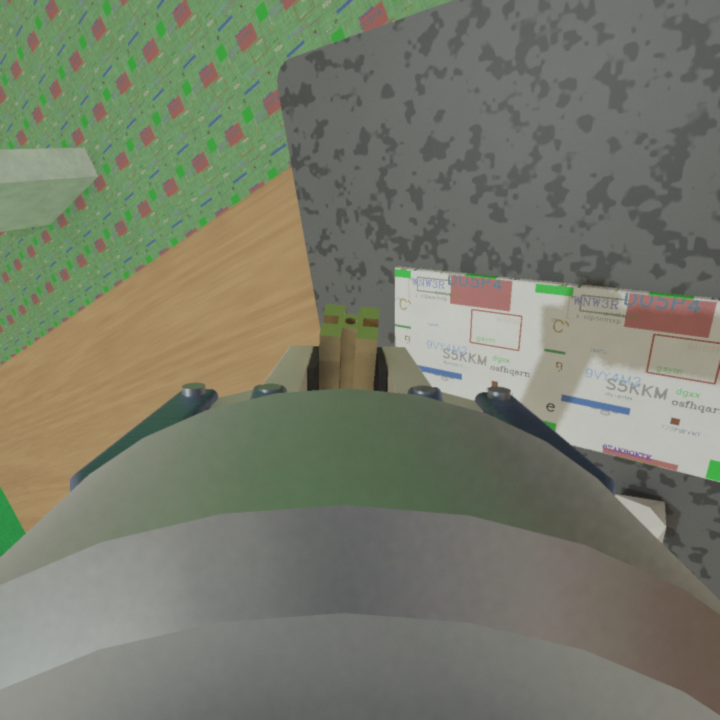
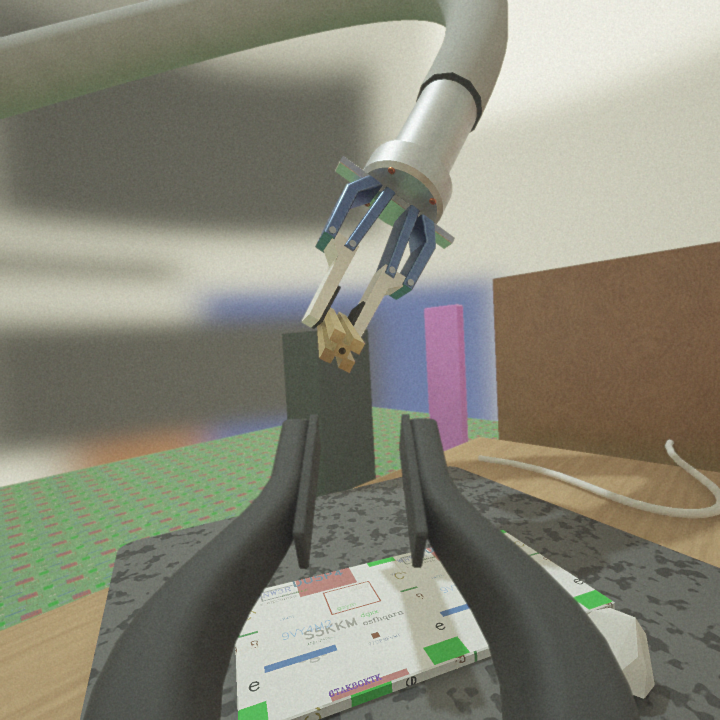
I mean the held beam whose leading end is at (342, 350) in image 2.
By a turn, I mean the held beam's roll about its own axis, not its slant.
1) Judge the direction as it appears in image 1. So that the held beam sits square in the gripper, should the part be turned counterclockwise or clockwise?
counterclockwise

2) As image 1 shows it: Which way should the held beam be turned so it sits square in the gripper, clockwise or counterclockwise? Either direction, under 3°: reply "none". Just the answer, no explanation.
counterclockwise

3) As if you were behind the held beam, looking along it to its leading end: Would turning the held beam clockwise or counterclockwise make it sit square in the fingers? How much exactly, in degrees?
counterclockwise, 4°
